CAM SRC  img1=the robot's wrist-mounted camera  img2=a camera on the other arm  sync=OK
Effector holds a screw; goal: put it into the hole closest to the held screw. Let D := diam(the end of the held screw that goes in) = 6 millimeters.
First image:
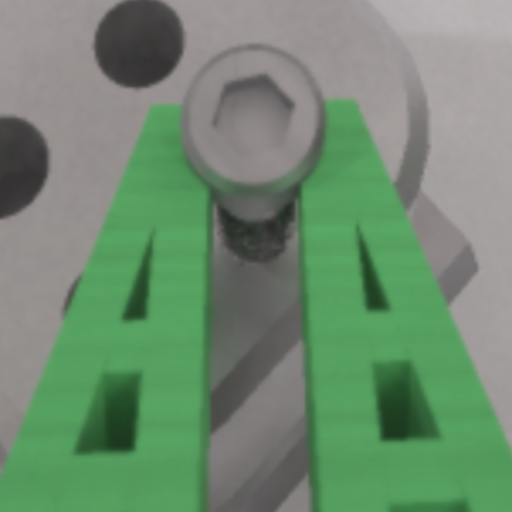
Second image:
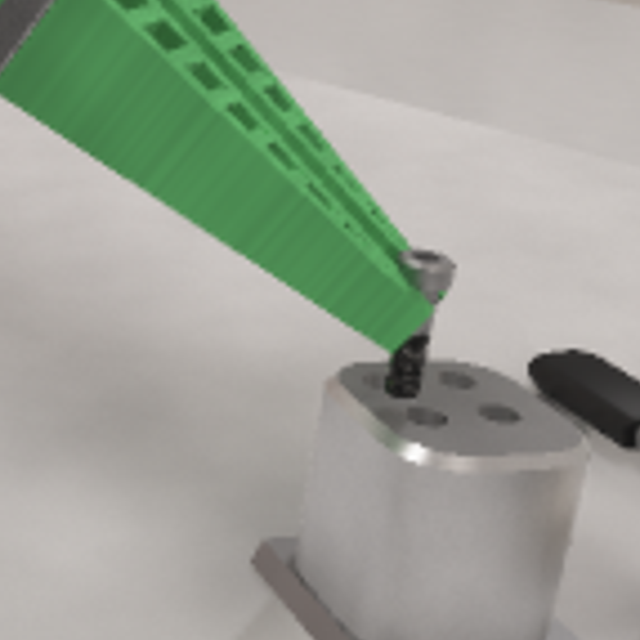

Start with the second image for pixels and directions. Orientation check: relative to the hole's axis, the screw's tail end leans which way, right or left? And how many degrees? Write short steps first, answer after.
Tip at (401, 393)
20 mm back along its center line: (423, 276)
If it were straight, that would be at (423, 276)
The difference has a component of 0.0 px left
At about 6.4 px/mm, that's 0.0 / 6.4 = 0.0 mm
Its tail end leans asin(0.0 / 20) = 0° that way
=> 0°

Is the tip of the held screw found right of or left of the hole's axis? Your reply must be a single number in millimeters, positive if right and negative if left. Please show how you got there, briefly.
Tip at (401, 393), hole at (424, 416)
Gap along the axis ≈ 2.8 mm
Pushed straight in, it lands at (398, 410)
Its miss has a component of 27.6 px left
Scale that way ≈ 6.23 px/mm
Offset = 27.6 / 6.23 = 4.4 mm
=> -4.4
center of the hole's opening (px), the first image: (253, 171)
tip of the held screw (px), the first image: (255, 223)
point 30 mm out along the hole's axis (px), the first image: (251, 19)
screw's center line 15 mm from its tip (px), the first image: (254, 157)
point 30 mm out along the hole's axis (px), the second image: (459, 239)
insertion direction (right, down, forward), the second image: [-0.15, 0.93, 0.33]
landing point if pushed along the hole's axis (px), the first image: (255, 234)
